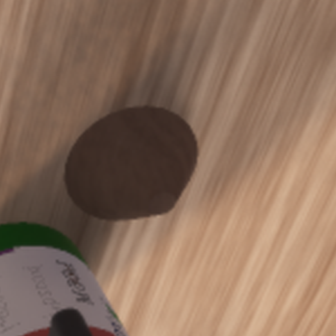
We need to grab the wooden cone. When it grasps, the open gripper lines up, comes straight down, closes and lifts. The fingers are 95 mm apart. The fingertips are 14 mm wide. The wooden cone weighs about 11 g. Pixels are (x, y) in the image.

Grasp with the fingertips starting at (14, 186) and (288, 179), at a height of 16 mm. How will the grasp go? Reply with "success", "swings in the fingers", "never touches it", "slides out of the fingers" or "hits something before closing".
slides out of the fingers
